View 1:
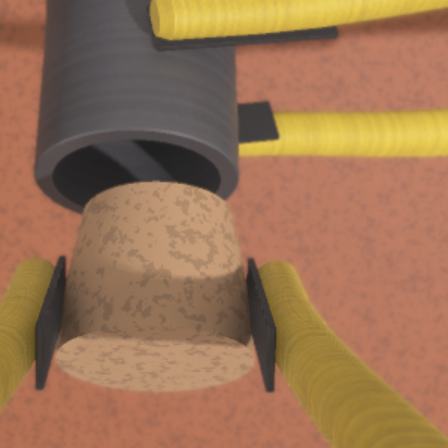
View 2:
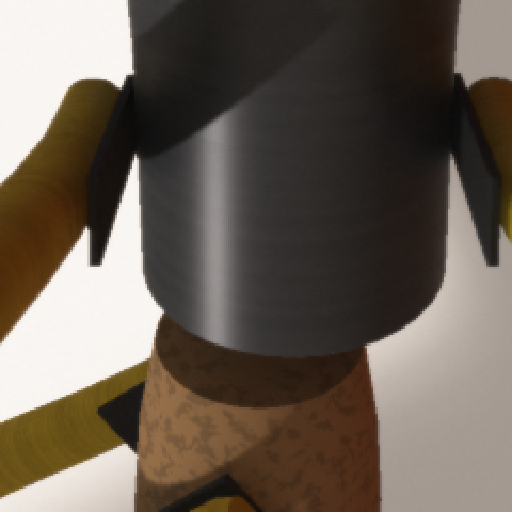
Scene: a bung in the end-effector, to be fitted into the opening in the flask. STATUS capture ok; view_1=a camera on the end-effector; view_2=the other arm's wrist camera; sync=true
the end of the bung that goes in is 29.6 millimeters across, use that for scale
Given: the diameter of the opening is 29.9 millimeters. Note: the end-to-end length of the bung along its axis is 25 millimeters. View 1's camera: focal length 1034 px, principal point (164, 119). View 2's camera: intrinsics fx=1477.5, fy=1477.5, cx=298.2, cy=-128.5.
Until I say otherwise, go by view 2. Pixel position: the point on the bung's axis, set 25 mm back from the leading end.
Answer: (258, 494)

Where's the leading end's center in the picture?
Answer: (259, 334)

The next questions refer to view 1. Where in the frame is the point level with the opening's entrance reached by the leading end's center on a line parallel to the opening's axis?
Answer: (158, 171)

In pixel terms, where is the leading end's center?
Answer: (157, 217)

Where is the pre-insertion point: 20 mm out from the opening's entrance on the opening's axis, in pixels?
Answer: (133, 287)

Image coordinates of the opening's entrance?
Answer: (136, 180)

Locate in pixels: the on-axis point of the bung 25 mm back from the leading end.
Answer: (155, 360)

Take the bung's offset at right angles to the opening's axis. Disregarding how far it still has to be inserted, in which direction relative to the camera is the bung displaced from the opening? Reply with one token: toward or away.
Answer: toward

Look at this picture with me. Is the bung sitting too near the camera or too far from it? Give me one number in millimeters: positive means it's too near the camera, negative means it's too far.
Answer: +4 mm

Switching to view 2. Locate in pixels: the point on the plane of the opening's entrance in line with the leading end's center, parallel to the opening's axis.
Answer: (259, 274)

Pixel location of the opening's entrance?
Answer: (294, 258)

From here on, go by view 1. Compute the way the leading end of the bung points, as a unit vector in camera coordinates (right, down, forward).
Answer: [0.01, -0.85, 0.53]

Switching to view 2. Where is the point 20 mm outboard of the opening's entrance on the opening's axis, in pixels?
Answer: (294, 391)

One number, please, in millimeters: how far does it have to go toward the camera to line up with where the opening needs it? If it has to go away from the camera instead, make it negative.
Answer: -3 mm

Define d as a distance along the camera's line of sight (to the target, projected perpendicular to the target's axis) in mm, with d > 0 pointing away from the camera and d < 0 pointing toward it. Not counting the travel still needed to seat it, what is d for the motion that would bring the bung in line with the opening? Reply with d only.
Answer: 3
